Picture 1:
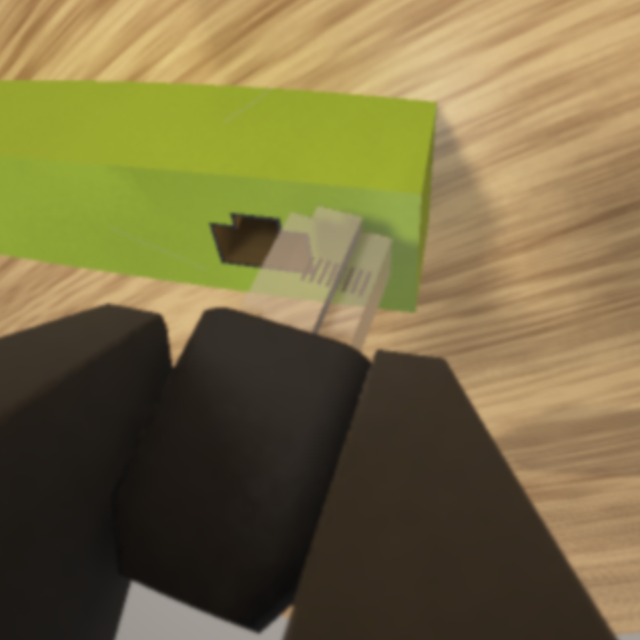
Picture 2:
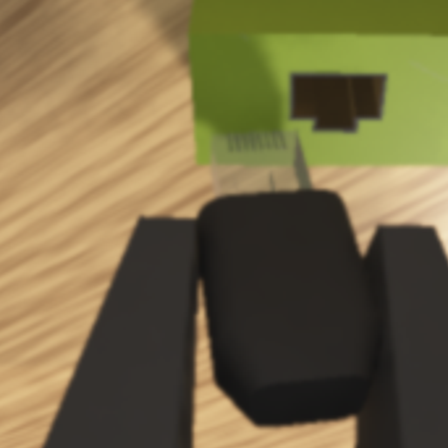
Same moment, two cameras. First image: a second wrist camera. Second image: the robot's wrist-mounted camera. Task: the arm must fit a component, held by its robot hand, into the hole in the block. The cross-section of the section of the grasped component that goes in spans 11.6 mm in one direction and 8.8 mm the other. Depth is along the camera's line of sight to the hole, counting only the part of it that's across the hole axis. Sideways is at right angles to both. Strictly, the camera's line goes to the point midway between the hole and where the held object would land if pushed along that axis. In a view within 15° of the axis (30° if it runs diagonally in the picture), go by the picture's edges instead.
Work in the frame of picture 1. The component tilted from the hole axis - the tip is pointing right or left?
right
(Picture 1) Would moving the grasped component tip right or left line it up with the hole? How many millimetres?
left, 8.8 mm
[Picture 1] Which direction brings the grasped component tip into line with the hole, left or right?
left
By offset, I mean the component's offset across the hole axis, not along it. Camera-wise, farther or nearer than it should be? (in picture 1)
Nearer
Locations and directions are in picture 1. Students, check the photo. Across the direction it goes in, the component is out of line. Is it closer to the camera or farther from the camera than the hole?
Closer
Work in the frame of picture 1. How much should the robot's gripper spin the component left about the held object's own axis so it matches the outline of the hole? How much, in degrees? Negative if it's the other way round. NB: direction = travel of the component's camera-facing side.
+2
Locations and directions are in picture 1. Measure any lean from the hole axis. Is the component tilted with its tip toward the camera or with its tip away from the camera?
It's tilted 4° with its tip toward the camera.
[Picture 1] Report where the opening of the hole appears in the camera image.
[262, 249]
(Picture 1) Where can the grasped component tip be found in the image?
[342, 243]
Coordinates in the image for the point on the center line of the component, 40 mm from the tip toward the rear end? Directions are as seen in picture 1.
[193, 594]
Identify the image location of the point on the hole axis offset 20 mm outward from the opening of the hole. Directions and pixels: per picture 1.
[216, 389]
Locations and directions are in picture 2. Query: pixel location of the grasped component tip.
[253, 150]
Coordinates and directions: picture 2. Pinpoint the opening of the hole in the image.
[337, 97]
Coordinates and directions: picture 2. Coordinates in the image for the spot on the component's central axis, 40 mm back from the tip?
[306, 394]
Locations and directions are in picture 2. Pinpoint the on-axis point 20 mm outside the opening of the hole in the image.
[348, 199]
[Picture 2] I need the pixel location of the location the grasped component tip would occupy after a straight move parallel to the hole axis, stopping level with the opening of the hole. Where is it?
[253, 135]
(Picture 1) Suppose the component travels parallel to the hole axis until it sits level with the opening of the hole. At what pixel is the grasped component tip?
[347, 221]
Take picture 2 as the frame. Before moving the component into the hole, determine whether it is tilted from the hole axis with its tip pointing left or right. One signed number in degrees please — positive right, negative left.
-9
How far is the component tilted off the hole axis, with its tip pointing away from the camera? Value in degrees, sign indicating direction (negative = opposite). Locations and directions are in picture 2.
+1
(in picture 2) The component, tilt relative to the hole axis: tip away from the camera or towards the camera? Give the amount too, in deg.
away, 1°
